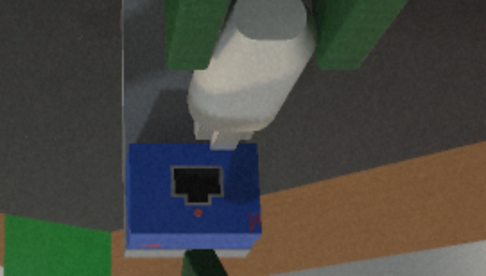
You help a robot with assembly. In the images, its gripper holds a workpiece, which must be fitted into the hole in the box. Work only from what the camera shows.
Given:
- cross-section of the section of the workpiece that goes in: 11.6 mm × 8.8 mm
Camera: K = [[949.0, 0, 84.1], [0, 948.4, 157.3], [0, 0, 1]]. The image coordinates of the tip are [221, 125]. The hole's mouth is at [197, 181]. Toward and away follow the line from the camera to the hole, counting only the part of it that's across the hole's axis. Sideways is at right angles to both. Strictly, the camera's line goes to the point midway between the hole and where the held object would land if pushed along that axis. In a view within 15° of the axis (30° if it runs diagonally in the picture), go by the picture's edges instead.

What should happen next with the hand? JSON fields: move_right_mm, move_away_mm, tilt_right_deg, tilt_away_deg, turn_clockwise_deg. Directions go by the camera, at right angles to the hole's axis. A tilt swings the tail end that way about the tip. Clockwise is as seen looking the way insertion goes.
{"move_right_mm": 0.0, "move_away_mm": -0.1, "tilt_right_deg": 0, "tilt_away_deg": 0, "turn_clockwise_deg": 0}
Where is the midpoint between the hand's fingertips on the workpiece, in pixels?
[259, 36]
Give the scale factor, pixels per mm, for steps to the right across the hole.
3.9
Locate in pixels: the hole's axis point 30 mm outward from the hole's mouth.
[212, 147]
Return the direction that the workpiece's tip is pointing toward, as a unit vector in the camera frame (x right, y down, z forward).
[0.00, 0.28, 0.96]
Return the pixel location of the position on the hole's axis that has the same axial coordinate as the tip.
[221, 125]
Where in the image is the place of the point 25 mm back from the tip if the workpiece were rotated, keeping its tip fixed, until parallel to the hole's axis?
[240, 83]
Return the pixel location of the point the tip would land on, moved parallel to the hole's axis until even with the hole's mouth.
[197, 181]
